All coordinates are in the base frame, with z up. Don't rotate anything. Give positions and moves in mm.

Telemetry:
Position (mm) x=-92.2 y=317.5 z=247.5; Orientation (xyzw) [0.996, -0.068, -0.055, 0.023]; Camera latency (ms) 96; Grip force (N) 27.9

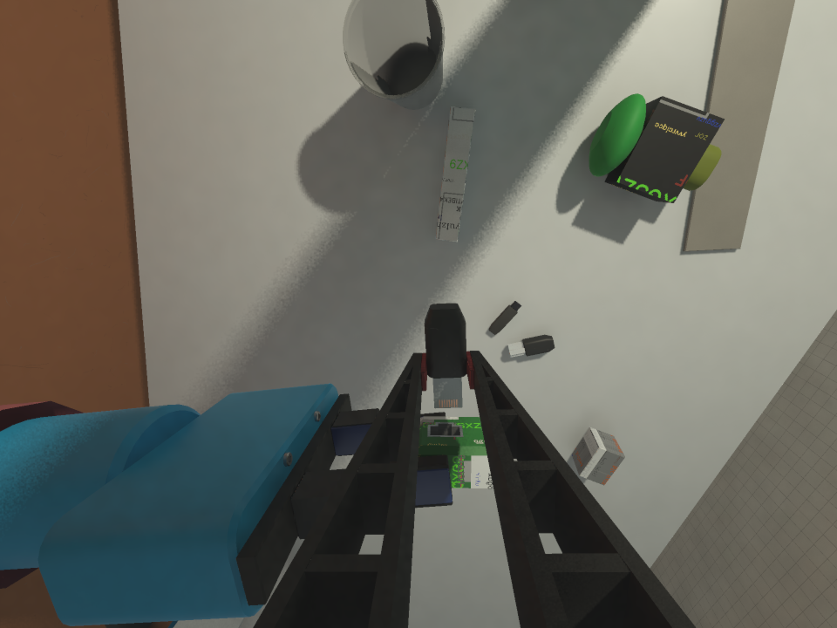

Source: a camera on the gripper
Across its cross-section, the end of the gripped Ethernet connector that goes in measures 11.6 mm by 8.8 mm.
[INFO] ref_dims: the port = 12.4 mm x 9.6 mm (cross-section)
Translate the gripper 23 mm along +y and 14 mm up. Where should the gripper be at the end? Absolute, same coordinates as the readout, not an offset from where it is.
x=-92.2 y=340.5 z=261.5
